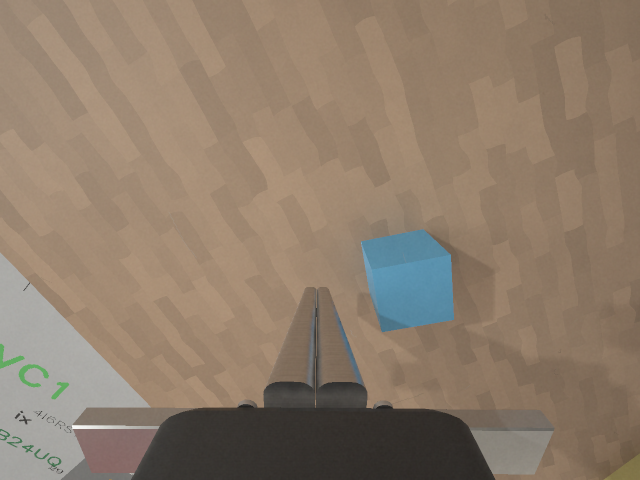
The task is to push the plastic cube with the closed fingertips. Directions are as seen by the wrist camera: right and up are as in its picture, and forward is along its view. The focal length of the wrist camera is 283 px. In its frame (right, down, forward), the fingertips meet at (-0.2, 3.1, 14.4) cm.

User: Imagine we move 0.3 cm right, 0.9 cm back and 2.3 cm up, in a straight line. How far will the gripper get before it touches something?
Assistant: All the way
